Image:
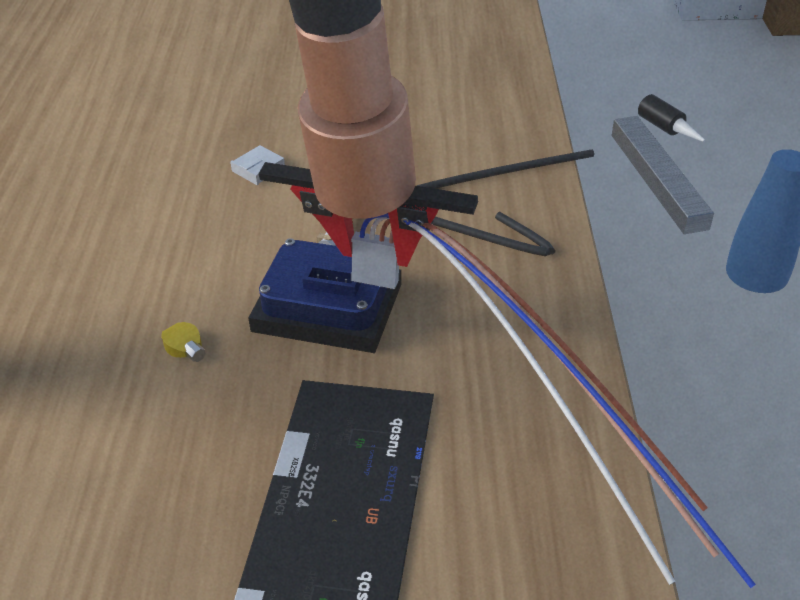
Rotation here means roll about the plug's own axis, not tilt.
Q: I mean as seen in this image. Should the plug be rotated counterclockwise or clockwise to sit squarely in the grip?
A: Clockwise
